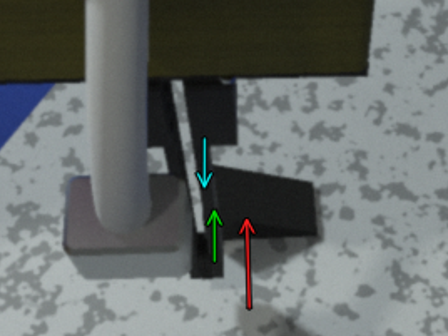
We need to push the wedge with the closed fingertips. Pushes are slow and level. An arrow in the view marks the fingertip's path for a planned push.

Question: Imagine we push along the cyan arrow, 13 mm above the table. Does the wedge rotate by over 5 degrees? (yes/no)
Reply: yes
